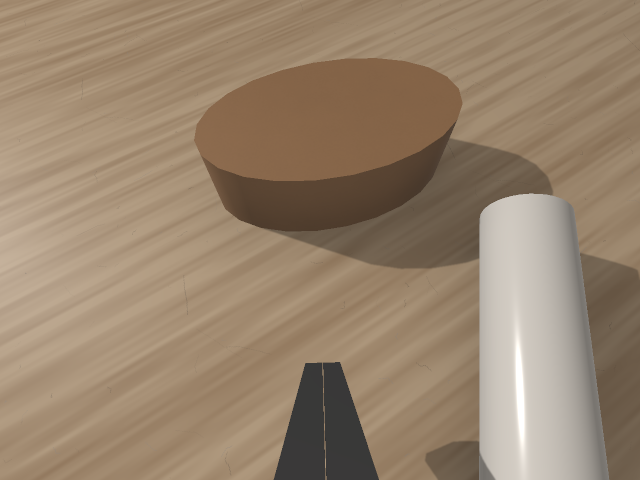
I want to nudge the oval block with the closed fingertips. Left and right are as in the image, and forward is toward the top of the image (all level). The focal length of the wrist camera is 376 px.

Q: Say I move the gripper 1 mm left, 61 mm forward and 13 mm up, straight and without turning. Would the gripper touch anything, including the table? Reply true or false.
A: false

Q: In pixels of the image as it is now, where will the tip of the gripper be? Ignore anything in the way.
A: (319, 190)
